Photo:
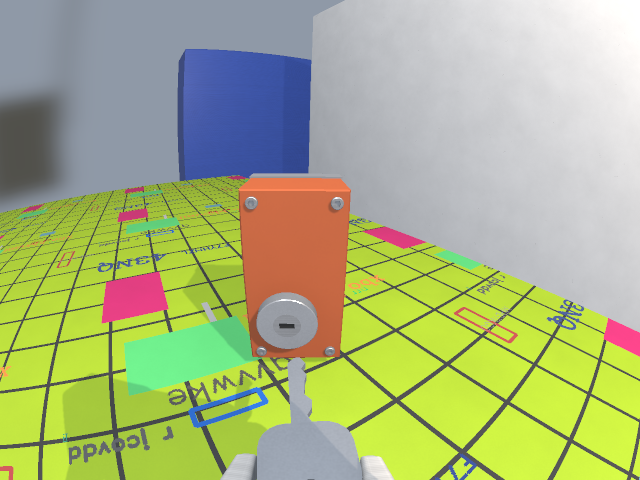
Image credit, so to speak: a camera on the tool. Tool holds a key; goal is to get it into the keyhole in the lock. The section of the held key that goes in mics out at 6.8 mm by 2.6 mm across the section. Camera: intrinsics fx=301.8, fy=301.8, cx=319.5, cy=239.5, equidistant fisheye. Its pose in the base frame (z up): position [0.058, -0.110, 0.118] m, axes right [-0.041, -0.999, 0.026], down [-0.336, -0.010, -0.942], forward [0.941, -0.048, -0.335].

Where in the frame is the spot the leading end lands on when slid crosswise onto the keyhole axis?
(284, 374)
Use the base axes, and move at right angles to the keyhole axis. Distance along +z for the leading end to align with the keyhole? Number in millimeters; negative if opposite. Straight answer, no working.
-7.4
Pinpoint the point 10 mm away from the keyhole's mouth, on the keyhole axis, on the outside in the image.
(286, 339)
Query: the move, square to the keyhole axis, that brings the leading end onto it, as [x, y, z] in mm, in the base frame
[-0.1, 4.7, -7.4]
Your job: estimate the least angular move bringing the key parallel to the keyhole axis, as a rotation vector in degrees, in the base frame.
[0, 0, -4]
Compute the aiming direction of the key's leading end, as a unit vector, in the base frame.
[1.00, 0.08, 0.00]
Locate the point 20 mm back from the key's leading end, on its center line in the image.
(301, 402)
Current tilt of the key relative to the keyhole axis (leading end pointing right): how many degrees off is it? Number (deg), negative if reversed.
-3.5
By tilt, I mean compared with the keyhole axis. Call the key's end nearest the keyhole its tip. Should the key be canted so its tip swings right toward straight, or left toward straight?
Right
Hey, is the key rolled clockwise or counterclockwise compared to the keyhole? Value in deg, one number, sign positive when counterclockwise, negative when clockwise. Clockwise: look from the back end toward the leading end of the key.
1.5
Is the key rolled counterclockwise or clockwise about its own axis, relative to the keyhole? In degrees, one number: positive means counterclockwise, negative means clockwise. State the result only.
1.5
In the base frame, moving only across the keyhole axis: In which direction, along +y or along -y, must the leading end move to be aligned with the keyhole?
+y
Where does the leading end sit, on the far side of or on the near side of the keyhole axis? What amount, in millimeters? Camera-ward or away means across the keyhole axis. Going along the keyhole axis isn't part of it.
7.6 mm to the near side
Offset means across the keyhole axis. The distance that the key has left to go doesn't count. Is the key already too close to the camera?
Yes
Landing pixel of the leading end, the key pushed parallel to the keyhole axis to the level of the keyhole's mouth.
(297, 312)
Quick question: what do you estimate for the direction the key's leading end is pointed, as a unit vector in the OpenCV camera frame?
[-0.12, -0.33, 0.93]
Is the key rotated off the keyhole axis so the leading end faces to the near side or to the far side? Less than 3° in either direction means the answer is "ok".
ok
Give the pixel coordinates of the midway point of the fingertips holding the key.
(308, 462)
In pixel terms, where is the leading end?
(296, 360)
